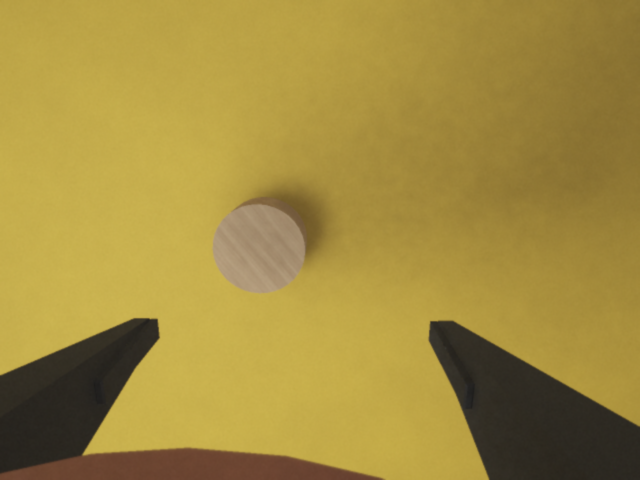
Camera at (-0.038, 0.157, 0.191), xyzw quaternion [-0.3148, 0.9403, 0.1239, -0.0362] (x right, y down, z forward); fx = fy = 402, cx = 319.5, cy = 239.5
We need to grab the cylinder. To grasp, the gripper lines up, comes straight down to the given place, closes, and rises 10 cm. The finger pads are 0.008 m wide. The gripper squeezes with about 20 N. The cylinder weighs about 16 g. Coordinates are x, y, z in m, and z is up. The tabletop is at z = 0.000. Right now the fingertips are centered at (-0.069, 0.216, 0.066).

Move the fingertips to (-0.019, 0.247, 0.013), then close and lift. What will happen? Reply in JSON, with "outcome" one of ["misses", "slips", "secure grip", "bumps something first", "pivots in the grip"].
{"outcome": "bumps something first"}

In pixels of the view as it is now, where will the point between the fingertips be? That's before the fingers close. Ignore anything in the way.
(176, 267)

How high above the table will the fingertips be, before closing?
0.013 m
